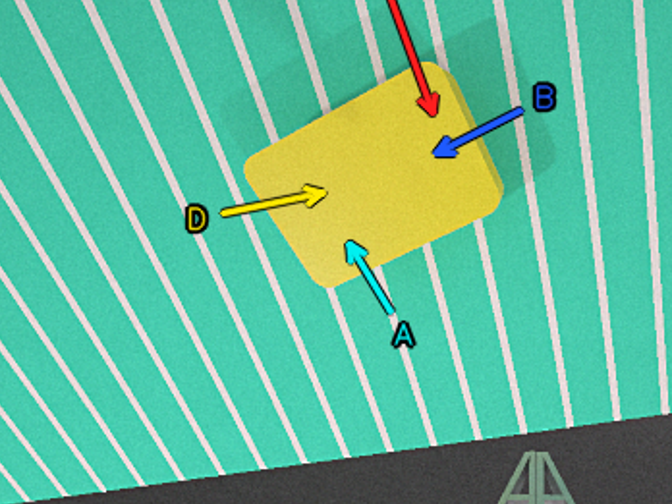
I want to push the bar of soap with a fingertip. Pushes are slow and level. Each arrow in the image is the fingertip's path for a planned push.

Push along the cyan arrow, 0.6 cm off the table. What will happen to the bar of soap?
It slides, and turns clockwise by about 15° (seen from above).
